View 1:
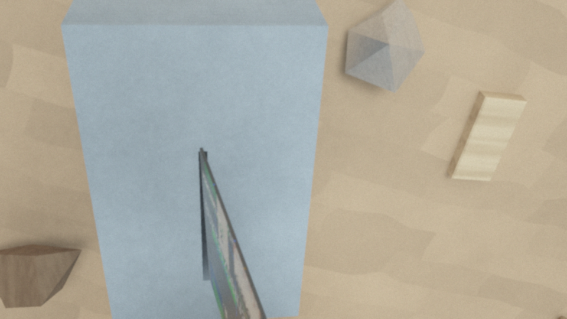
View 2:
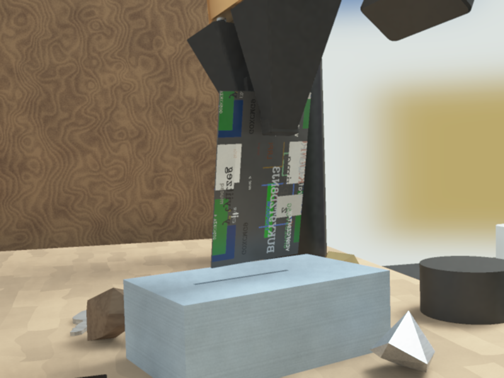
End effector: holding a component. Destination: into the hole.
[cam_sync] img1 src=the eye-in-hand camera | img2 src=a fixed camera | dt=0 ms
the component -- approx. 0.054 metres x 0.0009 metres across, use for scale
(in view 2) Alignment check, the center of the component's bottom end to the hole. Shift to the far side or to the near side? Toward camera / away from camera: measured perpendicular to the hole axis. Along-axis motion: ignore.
Near side

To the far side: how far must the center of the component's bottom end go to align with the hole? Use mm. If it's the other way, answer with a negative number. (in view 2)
-4

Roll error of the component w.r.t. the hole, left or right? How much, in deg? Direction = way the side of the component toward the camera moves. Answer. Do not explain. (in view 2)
Right, 2 degrees

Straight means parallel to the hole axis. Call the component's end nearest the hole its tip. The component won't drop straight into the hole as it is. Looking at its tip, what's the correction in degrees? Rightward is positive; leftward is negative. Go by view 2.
+5°

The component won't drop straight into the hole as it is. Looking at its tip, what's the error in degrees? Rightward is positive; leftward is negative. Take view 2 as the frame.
-5°

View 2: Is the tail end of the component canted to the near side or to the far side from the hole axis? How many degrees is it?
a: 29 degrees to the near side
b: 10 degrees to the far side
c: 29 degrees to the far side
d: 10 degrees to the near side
d

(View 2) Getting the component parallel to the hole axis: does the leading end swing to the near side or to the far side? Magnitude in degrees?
Near side, 10 degrees
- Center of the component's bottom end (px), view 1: (206, 217)
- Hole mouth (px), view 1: (205, 221)
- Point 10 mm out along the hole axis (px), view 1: (205, 241)
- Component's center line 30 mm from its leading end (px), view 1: (229, 288)
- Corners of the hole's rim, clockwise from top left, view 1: (198, 151), (207, 151), (210, 280), (202, 280)
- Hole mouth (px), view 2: (243, 277)
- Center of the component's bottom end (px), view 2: (256, 260)
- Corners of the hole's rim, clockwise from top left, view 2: (192, 284), (286, 269), (289, 270), (195, 284)
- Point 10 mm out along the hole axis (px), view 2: (242, 257)
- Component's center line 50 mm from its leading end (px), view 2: (262, 164)
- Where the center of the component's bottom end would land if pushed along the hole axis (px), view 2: (256, 275)
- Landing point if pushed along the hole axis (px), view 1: (205, 202)

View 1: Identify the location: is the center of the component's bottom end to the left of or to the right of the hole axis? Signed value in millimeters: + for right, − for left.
0

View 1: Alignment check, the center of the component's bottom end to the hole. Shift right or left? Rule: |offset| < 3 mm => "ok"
ok
